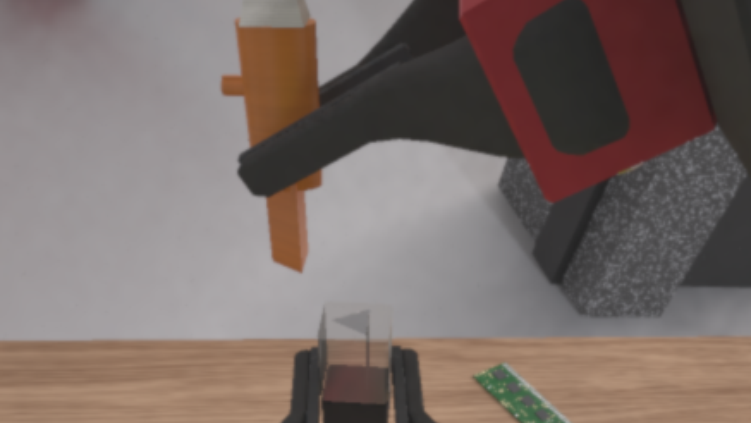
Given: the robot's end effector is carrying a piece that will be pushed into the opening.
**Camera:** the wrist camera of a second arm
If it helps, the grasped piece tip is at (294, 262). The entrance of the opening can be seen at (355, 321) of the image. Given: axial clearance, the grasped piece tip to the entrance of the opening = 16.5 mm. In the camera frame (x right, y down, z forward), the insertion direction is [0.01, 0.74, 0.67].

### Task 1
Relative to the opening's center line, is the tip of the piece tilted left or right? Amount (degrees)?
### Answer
0°

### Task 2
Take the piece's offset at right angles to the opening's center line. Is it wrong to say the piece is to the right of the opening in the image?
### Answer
Yes

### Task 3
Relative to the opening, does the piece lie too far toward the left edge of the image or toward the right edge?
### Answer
It lies too far toward the left edge.

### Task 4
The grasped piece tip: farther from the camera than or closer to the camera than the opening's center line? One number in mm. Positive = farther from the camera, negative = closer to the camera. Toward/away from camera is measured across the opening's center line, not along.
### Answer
-6.3

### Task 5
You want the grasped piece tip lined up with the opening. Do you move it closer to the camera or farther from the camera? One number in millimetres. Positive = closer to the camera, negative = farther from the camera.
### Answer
-6.3

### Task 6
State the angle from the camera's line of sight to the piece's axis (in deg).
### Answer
58°

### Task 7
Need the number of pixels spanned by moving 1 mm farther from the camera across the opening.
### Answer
3.4

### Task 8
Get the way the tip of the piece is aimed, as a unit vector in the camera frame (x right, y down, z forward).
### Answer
[0.01, 0.74, 0.67]

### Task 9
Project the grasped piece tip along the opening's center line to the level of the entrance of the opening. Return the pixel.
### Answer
(301, 345)

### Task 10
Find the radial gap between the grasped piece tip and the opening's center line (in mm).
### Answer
11.5 mm
